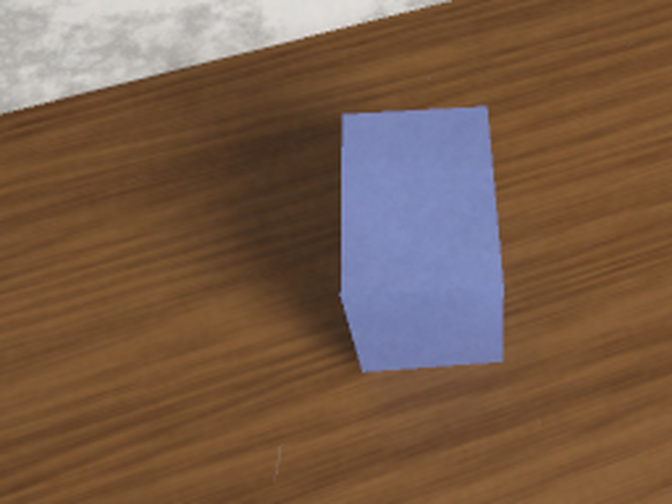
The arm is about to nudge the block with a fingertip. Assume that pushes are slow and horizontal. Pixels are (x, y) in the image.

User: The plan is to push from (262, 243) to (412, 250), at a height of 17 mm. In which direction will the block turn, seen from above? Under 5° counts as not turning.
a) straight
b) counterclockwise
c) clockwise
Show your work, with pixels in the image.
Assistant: In the image, it goes mostly right.
The center of mass is at (424, 240). Projected to the push's height, it's at (425, 250).
The push's line passes through the center of mass.
Pushing right, through the center of mass, slides it with almost no turn.
Answer: a
